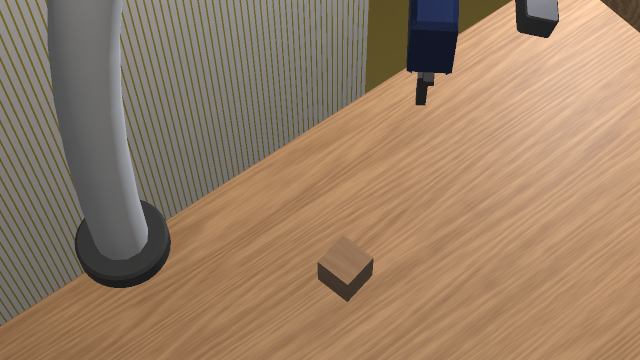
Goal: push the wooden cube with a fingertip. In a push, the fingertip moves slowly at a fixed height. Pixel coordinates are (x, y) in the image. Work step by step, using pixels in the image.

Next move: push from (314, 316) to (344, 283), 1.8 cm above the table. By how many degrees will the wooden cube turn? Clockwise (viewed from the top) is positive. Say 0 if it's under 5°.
Center of mass: (345, 268)
Looking along the push, its line passes 0.9 cm right of the center of mass.
Pushing on the right turns it counterclockwise.
Answer: -17
